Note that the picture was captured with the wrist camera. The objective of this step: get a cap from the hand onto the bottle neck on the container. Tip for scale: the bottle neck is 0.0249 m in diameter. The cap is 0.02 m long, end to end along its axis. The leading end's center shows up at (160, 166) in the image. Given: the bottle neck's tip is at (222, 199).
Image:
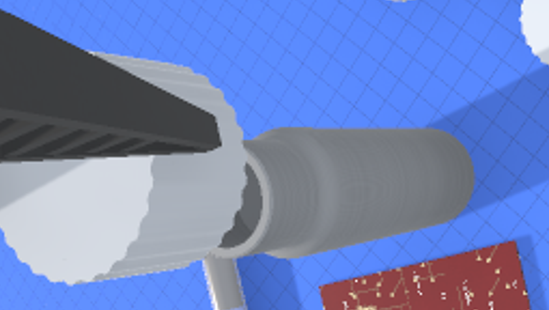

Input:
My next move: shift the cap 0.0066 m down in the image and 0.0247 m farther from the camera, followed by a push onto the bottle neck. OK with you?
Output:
Not yet. Swing the cap's tail end 4.0° farther from the camera, pivoting on its leading end. Then make that move, and push it straight on.
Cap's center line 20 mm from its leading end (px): (64, 166)
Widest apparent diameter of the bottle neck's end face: 114 px
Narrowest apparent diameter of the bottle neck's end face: 89 px
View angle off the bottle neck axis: 38.4°
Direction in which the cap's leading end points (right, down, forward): [0.64, 0.00, 0.77]
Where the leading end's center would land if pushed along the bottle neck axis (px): (320, 158)
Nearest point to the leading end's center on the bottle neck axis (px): (56, 217)
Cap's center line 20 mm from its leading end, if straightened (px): (57, 172)
